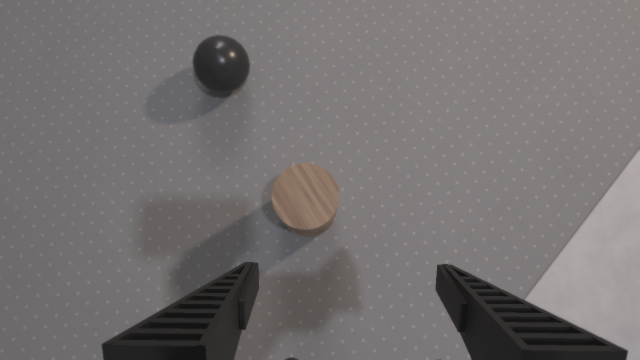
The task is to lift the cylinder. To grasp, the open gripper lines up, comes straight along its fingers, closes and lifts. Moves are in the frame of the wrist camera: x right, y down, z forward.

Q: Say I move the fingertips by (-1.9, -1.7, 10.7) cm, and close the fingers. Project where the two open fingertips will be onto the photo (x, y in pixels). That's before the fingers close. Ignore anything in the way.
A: (253, 213) and (361, 214)

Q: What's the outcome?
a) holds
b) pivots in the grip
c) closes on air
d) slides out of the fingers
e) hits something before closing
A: a

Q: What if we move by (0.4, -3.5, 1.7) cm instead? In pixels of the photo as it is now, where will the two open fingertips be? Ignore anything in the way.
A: (274, 188) and (435, 190)

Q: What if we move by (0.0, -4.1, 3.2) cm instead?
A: (268, 175) and (417, 176)

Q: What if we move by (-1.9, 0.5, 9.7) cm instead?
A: (250, 247) and (363, 249)

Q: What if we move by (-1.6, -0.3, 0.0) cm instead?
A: (220, 268) and (397, 270)

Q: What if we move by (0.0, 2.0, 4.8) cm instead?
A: (272, 291) and (410, 293)

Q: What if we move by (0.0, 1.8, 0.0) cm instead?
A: (259, 319) and (435, 321)
